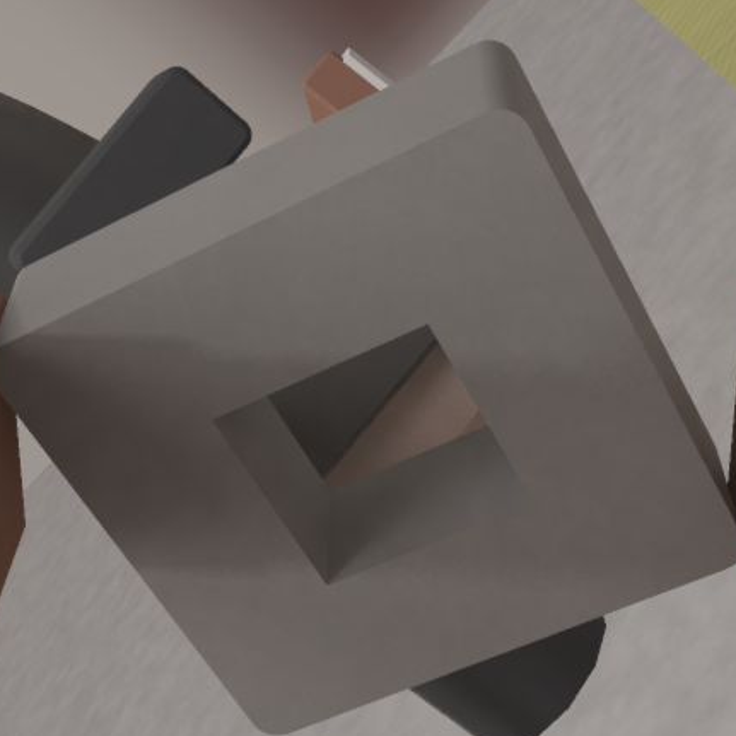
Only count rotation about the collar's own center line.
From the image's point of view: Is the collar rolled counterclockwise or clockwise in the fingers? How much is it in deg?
Counterclockwise, 28 deg
